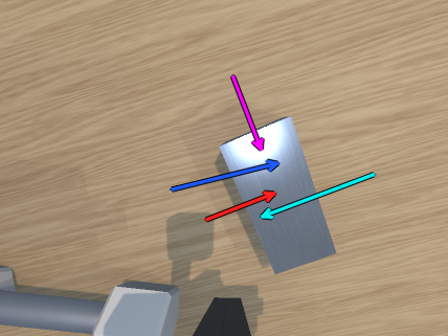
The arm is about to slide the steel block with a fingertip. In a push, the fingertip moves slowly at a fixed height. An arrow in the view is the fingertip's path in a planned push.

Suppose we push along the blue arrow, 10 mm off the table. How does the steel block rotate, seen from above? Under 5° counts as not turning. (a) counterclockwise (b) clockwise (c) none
b
